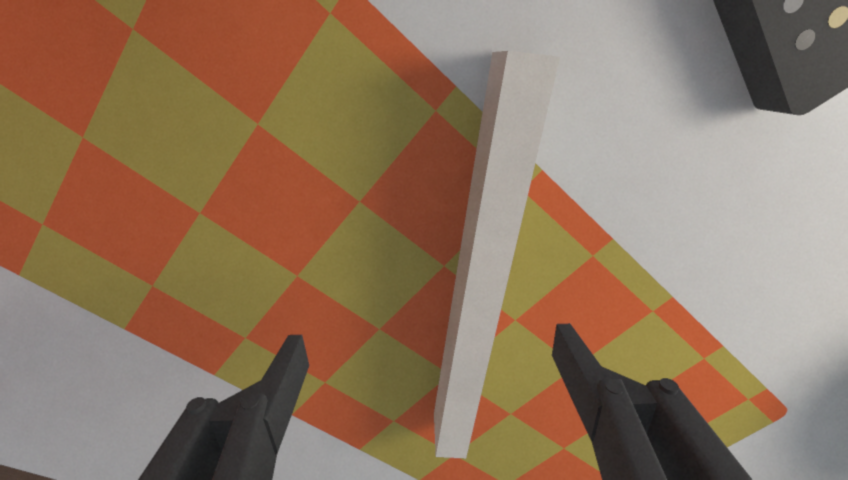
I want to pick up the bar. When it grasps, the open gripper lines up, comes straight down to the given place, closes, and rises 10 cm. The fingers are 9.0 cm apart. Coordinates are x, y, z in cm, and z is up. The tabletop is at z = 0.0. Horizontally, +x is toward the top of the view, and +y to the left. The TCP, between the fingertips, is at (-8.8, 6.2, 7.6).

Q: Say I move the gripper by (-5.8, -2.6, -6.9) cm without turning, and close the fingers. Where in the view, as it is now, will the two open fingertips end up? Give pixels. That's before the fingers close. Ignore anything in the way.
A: (394, 342) and (544, 336)

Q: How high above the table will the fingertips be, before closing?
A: 0.7 cm

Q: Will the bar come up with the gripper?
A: Yes

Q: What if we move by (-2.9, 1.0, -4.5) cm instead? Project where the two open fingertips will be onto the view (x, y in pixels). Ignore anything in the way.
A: (318, 331) and (495, 324)

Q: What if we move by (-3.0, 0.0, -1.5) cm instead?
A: (325, 379) and (531, 370)
